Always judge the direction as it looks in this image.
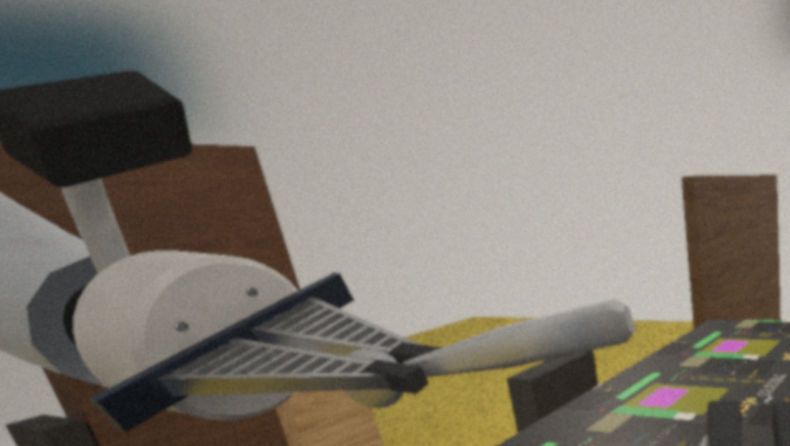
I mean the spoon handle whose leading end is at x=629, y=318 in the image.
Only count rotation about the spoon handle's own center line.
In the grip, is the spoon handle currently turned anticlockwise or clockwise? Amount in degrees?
Clockwise, 15.5°
